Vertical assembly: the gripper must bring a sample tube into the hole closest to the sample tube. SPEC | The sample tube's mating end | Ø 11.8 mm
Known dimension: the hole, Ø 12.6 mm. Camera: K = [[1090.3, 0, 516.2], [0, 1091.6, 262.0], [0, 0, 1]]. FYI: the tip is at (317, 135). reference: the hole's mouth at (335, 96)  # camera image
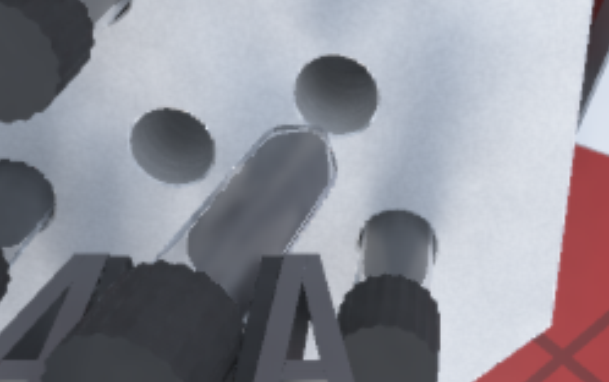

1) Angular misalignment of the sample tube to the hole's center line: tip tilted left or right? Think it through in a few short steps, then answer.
Tip at (317, 135)
50 mm back along its center line: (177, 321)
If it were straight, that would be at (261, 320)
The difference has a component of 81.4 px left
At about 9.93 px/mm, that's 81.4 / 9.93 = 8.2 mm
Its rear end leans asin(8.2 / 50) = 9° that way, so its tip points right
Answer: Right
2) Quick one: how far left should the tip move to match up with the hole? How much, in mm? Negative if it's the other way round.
-0.9
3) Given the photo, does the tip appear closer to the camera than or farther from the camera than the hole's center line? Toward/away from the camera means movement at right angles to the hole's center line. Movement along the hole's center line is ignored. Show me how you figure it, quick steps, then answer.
Tip at (317, 135), hole at (335, 96)
Gap along the axis ≈ 10.1 mm
Pushed straight in, it lands at (325, 109)
Its miss has a component of 15.8 px farther from the camera
Scale that way ≈ 6.17 px/mm
Offset = 15.8 / 6.17 = 2.6 mm
Answer: Farther
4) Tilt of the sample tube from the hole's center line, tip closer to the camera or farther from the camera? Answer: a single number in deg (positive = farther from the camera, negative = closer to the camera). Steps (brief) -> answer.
If it were straight, the sample tube would be seen about 24° from end-on
It's seen about 29° from end-on
Its rear end leans 29 - 24 = 5° farther from the camera, so its tip points closer to the camera
Answer: -5
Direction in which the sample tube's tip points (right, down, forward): [0.13, -0.49, 0.86]
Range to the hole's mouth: 16.8 cm
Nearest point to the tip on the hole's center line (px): (328, 121)
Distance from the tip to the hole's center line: 2.7 mm
